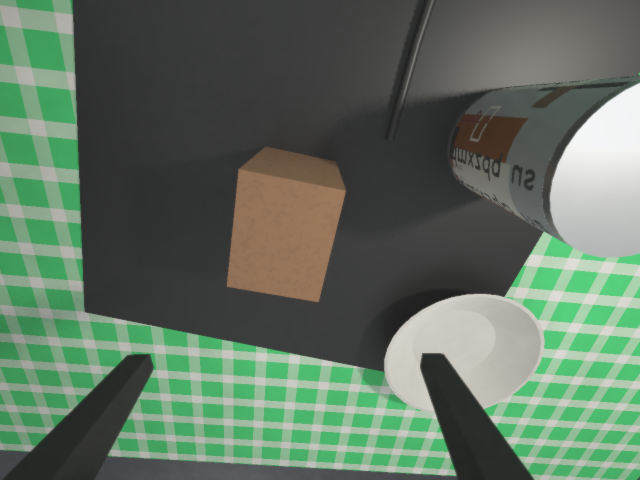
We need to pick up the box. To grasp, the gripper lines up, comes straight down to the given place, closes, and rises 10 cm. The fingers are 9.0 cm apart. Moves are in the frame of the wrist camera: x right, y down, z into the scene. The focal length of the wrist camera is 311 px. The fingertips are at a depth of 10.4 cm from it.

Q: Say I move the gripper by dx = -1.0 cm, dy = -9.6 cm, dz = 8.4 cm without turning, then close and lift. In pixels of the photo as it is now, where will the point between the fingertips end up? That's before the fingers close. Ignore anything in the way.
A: (285, 147)

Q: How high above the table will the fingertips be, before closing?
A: 3.8 cm

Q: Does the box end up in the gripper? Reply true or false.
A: false

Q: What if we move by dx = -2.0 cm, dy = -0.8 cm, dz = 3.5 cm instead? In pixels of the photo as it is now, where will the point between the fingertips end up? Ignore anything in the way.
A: (251, 311)

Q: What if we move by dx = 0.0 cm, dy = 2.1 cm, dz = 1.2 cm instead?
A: (290, 404)
